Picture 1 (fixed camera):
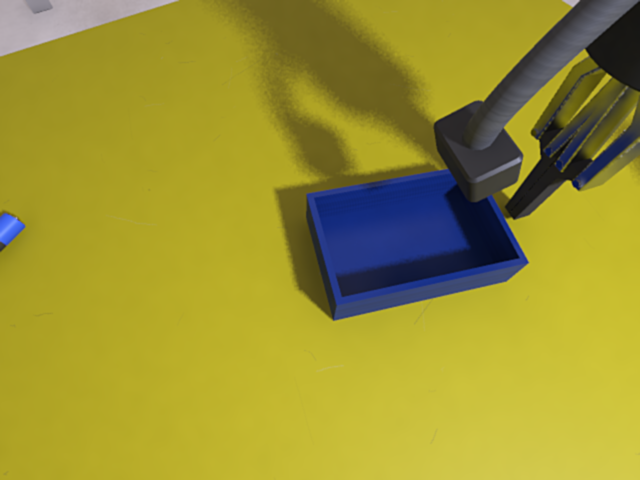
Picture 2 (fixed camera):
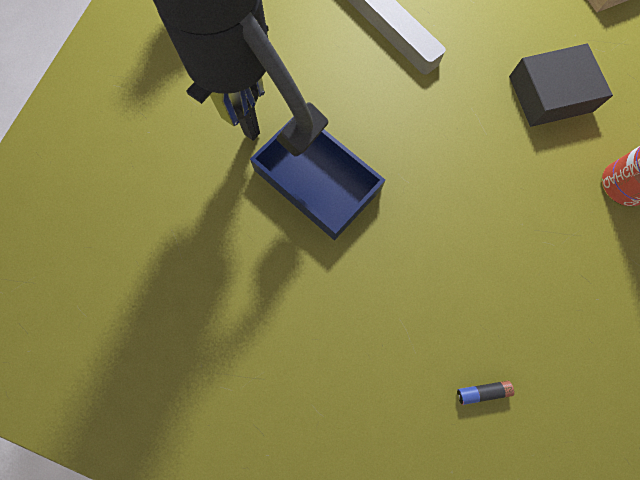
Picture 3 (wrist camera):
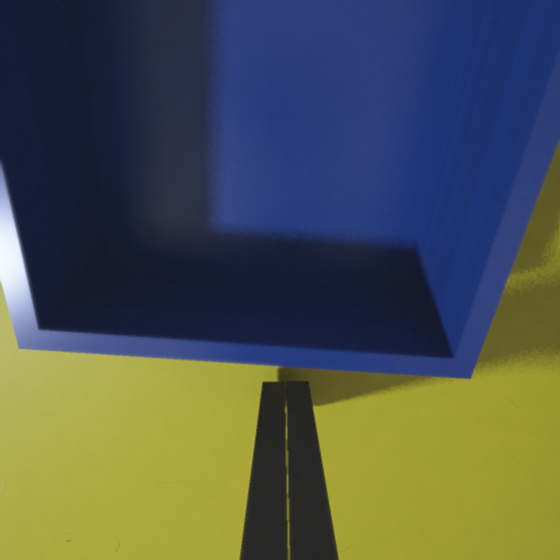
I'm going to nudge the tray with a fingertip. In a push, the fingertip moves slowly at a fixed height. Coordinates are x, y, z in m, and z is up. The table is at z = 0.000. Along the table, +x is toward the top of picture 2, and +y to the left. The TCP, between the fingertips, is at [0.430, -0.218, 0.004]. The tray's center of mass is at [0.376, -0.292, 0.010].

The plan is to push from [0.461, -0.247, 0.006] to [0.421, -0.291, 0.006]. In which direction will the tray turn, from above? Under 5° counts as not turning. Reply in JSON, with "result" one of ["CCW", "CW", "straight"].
{"result": "CW"}
